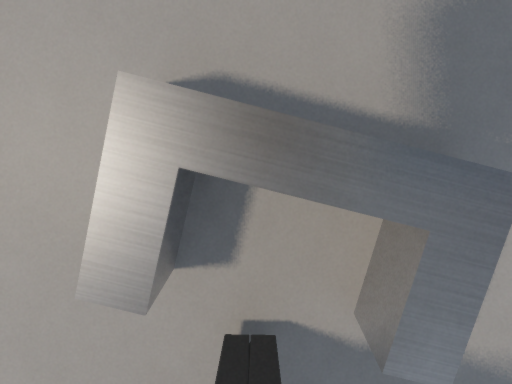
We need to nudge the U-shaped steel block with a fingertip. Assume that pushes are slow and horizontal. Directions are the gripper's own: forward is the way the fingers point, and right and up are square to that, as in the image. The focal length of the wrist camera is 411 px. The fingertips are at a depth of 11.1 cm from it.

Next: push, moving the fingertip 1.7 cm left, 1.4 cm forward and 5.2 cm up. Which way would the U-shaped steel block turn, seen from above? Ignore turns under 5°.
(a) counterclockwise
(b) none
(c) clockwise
c

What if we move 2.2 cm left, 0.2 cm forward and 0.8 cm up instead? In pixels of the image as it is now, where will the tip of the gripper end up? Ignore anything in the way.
(168, 319)

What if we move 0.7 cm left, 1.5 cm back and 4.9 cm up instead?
(210, 213)
